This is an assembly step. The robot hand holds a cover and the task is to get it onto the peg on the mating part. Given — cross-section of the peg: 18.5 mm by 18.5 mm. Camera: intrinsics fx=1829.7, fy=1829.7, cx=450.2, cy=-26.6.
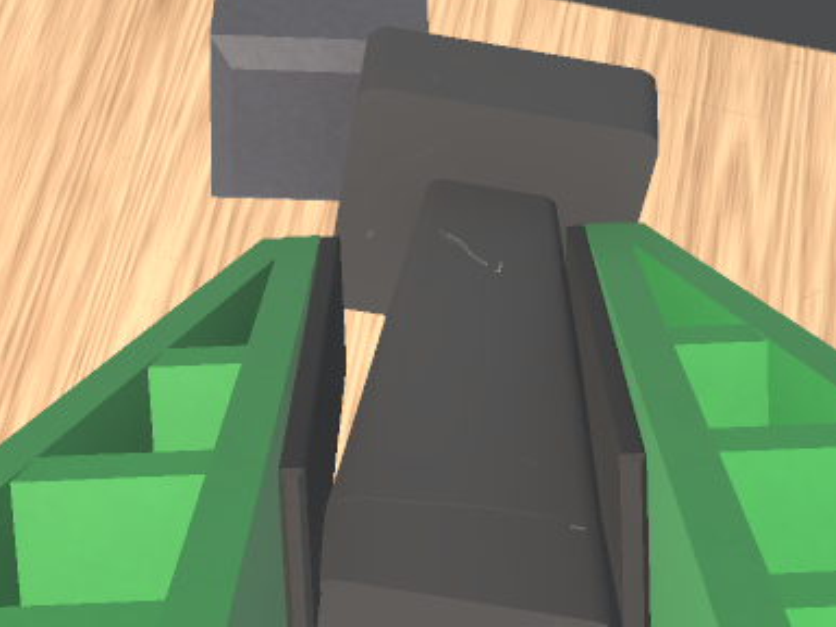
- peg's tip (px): [316, 137]
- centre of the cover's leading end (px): [490, 157]
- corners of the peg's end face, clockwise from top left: [231, 68], [404, 74], [395, 201], [232, 196]
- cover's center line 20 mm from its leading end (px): [477, 323]
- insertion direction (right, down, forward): [-0.03, -0.58, 0.81]
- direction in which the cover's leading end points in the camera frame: [0.07, -0.56, 0.83]
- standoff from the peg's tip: 1.5 mm
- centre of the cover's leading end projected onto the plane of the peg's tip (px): [490, 146]
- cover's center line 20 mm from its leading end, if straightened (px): [502, 328]

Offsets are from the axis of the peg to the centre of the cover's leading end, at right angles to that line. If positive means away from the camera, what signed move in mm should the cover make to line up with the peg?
-1.3 mm

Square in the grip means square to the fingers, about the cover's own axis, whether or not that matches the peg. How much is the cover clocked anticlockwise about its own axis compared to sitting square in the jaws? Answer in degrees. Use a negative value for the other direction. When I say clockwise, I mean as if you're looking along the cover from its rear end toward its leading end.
-10.9

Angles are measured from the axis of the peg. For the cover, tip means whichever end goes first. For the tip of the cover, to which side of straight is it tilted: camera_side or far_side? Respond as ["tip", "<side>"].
["tip", "far_side"]

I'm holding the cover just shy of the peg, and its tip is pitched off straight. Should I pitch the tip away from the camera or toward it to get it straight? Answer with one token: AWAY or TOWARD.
TOWARD

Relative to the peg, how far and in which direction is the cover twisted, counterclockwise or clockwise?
It's twisted 5.1° clockwise.

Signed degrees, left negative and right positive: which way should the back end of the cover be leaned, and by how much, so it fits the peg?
+5.7°
